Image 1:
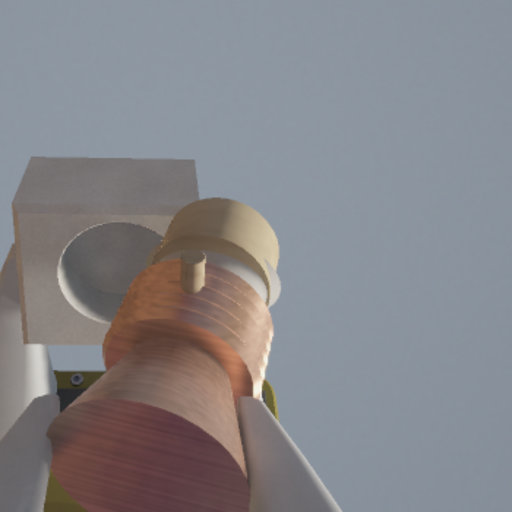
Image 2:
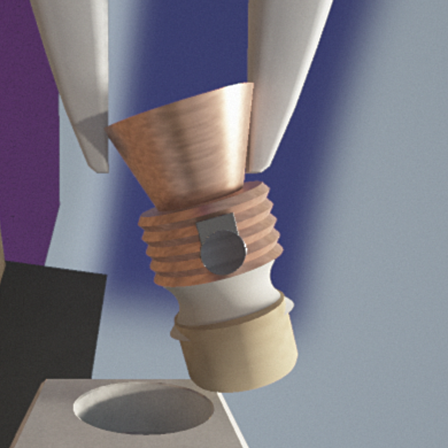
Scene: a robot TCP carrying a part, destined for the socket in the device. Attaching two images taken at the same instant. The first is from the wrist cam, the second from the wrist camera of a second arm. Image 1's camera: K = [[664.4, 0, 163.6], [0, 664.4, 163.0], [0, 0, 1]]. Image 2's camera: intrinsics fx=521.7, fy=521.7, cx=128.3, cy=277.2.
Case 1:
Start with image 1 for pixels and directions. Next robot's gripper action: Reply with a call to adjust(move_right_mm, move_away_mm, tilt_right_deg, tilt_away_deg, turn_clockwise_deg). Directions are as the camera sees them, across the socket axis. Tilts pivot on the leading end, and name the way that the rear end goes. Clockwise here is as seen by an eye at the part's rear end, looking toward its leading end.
adjust(-26.1, 11.9, 16, -4, 0)
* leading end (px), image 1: (223, 243)
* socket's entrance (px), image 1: (119, 275)
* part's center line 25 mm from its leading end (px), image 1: (200, 311)
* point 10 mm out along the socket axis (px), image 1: (117, 299)
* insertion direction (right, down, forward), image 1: [-0.01, -0.42, 0.91]
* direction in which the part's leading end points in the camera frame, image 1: [0.27, -0.48, 0.83]
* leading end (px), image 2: (242, 366)
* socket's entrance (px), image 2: (143, 404)
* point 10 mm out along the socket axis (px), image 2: (143, 362)
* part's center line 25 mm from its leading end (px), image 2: (219, 274)
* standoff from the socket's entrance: 4.9 mm
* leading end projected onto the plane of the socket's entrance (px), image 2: (242, 385)
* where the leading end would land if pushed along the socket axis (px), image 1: (221, 232)
